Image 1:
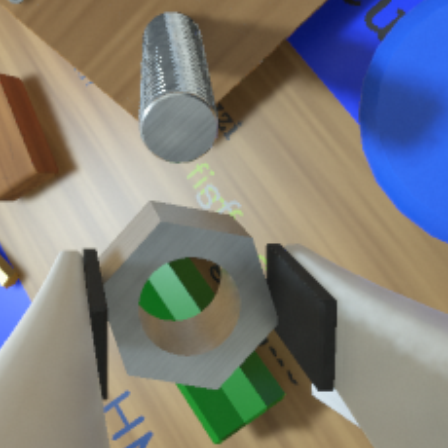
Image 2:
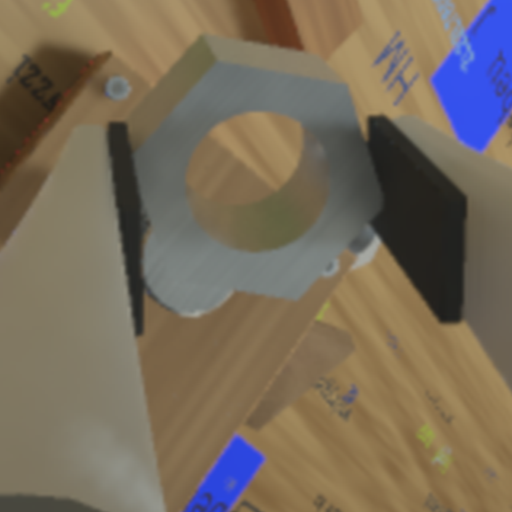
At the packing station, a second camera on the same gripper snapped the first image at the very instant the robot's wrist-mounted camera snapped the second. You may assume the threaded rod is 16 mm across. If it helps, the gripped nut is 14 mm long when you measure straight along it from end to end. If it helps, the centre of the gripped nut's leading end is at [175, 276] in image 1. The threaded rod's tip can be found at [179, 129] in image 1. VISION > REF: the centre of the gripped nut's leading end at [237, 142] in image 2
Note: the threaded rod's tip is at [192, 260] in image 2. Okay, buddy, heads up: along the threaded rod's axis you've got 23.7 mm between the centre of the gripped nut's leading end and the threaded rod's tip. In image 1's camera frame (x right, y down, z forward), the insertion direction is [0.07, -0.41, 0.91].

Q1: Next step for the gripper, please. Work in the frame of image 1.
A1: Tilt the gripped nut's tail end 8.7° to the left and 15.8° further from the camera, pivoting on its leading end. Move the gripped nut 2.5 mm to the right and 17.5 mm nearer to the camera. Then slide it straight on.
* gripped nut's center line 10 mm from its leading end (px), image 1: [185, 298]
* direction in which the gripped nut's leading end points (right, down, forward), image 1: [-0.06, -0.13, 0.99]
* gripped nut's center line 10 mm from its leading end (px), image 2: [252, 171]
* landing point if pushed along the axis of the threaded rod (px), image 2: [192, 135]
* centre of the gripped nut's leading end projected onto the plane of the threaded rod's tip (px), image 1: [171, 206]
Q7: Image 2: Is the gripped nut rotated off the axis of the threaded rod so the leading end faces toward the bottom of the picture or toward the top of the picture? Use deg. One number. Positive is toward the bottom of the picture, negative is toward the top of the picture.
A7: -16.7
